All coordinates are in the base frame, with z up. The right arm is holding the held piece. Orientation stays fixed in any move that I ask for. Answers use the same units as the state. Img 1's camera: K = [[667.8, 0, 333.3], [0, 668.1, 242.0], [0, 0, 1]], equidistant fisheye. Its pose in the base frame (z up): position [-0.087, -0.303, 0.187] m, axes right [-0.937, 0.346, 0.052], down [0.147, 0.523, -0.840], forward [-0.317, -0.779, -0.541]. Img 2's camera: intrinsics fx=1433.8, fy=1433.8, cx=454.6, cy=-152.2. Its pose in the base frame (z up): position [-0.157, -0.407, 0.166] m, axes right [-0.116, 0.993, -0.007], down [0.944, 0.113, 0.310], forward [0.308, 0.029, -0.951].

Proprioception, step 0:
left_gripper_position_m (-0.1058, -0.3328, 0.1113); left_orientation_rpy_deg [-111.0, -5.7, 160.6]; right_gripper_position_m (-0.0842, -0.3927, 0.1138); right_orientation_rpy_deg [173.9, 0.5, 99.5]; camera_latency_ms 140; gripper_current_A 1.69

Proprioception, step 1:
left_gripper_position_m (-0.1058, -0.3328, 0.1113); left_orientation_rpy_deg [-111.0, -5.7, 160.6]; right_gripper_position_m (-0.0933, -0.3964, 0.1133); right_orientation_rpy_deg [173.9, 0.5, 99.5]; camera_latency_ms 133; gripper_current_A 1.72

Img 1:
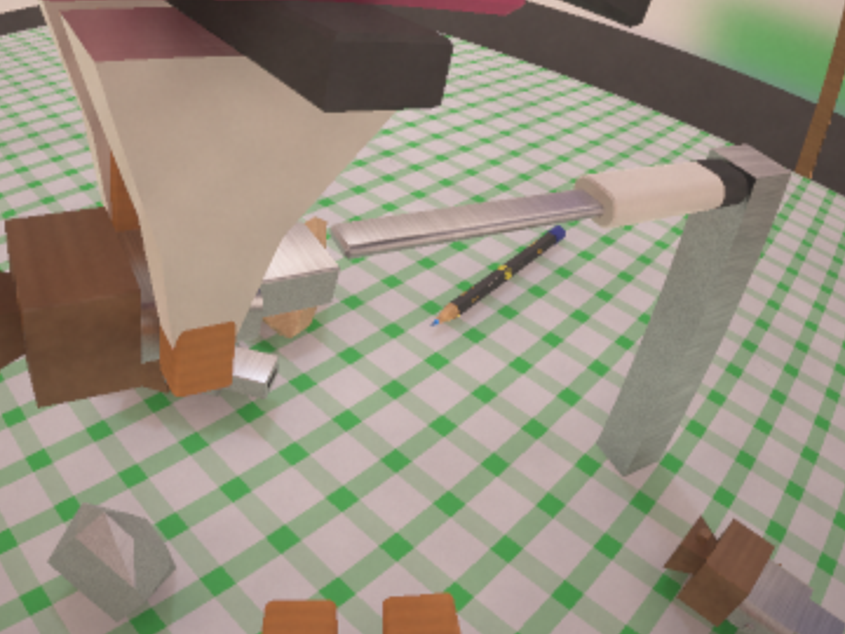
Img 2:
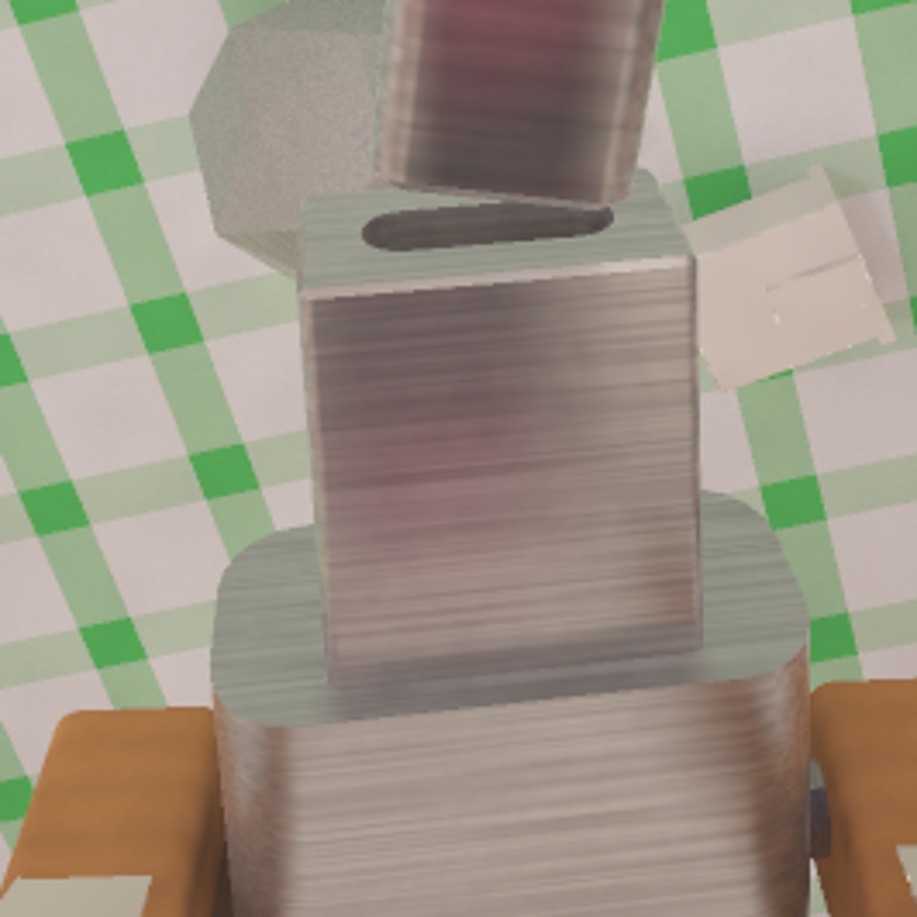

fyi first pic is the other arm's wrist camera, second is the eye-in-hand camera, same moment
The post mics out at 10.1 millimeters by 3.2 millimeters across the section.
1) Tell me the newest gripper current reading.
1.72 A
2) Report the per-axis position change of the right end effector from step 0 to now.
(-0.0091, -0.0037, -0.0005)
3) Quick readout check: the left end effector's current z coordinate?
0.1113 m
